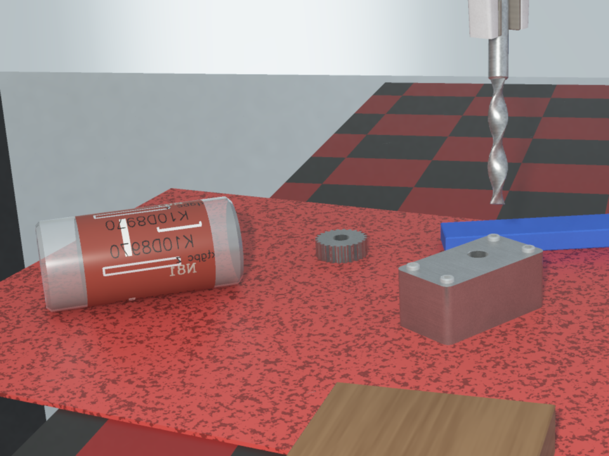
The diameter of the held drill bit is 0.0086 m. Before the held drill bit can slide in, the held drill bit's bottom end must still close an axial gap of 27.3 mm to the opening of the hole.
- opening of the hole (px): [478, 253]
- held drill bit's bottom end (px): [497, 204]
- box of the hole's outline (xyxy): [467, 250, 488, 257]
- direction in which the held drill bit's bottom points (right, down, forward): [-0.01, 1.00, -0.04]
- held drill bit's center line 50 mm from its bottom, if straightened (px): [497, 89]
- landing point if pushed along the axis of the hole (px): [497, 263]
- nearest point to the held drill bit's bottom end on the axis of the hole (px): [477, 195]
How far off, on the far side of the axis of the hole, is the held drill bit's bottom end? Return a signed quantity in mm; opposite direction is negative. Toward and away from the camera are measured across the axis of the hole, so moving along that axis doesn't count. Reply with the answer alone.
-12
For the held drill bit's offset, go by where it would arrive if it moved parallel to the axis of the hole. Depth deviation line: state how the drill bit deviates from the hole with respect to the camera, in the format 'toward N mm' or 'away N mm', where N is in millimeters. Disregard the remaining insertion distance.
toward 12 mm
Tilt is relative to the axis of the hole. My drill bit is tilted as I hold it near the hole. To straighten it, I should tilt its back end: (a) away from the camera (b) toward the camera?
b
